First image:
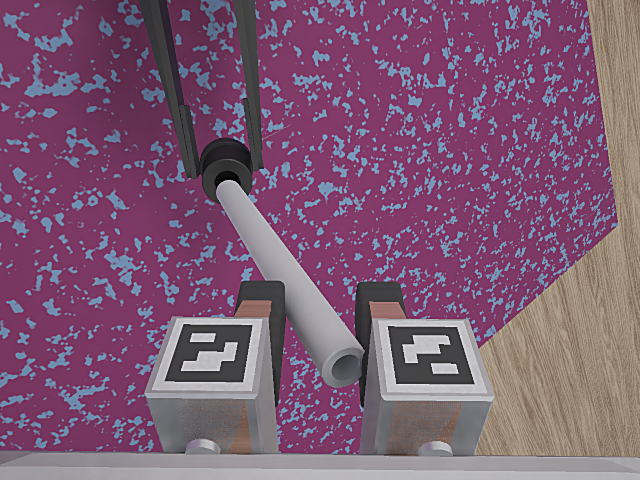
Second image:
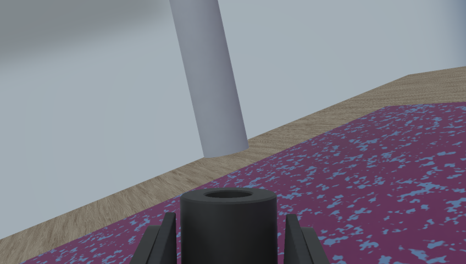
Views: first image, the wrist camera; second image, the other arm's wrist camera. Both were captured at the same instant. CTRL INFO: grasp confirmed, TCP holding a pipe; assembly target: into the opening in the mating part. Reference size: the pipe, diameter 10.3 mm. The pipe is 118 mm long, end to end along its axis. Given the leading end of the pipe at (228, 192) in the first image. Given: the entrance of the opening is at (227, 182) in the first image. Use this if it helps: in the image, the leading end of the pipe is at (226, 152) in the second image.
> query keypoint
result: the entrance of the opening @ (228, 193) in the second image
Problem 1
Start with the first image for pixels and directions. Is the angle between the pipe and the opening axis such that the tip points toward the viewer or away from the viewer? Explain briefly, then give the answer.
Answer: Tip at (228, 192)
50 mm back along its center line: (260, 239)
If it were straight, that would be at (231, 255)
The difference has a component of 13.6 px toward the viewer
At about 2.66 px/mm, that's 13.6 / 2.66 = 5.1 mm
Its back end leans asin(5.1 / 50) = 6° that way, so its tip points away from the viewer
=> away

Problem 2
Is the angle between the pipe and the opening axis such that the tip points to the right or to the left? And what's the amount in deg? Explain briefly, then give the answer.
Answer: Tip at (228, 192)
50 mm back along its center line: (260, 239)
If it were straight, that would be at (231, 255)
The difference has a component of 28.9 px to the right
At about 3.13 px/mm, that's 28.9 / 3.13 = 9.2 mm
Its back end leans asin(9.2 / 50) = 11° that way, so its tip points to the left
=> 11 deg left

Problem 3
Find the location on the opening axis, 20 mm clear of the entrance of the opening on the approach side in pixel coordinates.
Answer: (228, 203)

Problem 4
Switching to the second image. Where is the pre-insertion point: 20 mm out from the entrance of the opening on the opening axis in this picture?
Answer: (227, 104)

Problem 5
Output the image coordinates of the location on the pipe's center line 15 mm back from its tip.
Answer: (212, 85)

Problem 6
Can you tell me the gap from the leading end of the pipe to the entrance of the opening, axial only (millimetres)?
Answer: 9.3

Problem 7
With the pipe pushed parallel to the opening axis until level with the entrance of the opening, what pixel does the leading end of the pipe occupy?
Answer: (227, 193)

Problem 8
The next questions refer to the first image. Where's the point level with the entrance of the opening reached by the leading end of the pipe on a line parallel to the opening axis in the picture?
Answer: (228, 183)

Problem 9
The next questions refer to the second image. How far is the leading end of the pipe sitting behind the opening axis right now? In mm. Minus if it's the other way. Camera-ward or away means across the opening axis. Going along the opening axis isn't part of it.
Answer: 0.2
